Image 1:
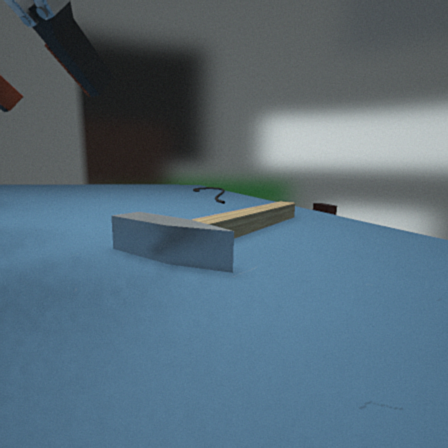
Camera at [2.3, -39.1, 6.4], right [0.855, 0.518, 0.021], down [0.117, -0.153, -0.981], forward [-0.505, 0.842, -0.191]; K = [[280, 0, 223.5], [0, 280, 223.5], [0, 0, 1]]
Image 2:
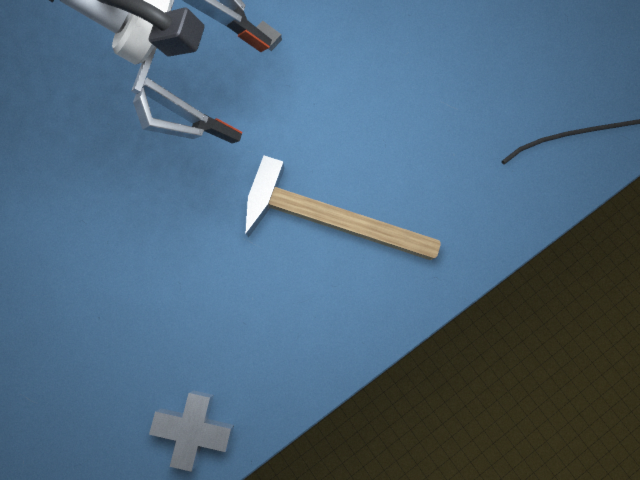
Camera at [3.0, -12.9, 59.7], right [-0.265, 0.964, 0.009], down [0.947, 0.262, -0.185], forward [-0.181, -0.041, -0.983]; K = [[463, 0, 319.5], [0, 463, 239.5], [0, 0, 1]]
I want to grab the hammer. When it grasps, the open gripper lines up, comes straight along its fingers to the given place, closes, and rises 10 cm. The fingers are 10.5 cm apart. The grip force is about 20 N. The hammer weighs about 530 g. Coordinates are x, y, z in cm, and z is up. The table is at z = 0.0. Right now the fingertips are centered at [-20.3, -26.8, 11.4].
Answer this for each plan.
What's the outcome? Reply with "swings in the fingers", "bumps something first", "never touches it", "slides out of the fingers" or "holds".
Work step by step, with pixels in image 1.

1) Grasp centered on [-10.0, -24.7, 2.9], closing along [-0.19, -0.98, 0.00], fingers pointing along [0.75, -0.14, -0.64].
Open fingertips: [102, 232] and [229, 212]
Their height above the table: 2.9 cm
Way in: clear.
The fingers overlap it by 0.7 cm from their tips.
Width at the pads: 2.7 cm
Once gripped, the pads press on it about 5° from head-on.
Weight: about 530 g
Center of mass: [177, 234]
The pads can hold that.
Answer: holds
